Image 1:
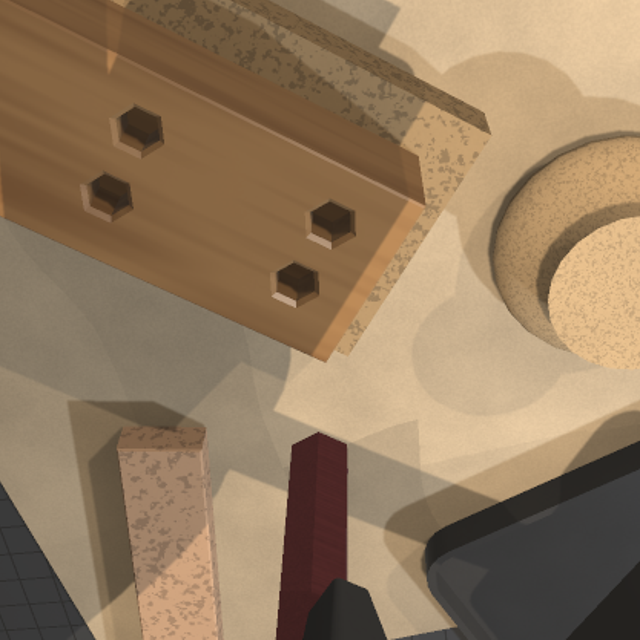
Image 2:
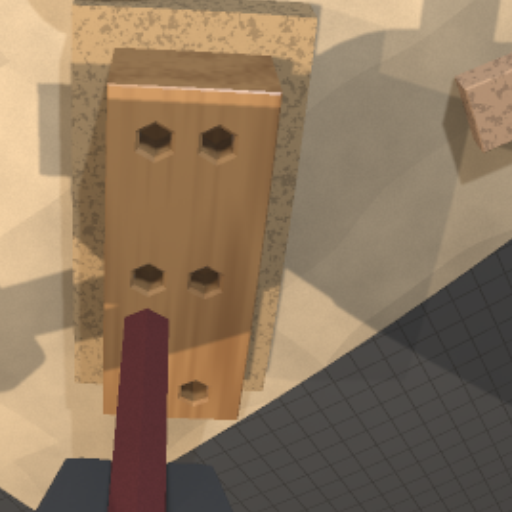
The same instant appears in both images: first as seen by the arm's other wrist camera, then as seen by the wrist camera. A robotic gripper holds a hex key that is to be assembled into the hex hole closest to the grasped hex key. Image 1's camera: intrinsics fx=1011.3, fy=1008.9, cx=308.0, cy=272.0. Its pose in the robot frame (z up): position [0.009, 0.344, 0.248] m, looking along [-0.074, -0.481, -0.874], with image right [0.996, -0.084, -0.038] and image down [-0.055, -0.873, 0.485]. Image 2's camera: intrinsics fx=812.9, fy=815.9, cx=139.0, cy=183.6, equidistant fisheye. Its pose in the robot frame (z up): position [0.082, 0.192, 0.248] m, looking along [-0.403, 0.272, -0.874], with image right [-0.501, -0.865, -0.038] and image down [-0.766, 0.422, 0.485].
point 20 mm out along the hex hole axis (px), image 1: (328, 267)
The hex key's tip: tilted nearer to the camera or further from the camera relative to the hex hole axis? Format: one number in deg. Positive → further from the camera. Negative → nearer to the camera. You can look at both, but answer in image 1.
0.0
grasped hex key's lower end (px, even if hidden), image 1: (320, 454)
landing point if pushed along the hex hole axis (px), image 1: (330, 224)
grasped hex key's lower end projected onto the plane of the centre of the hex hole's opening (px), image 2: (155, 142)
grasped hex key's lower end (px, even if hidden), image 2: (146, 326)
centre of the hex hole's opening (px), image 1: (330, 224)
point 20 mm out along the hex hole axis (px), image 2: (153, 176)
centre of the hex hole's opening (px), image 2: (155, 142)
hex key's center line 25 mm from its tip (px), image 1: (314, 575)
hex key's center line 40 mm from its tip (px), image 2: (138, 486)
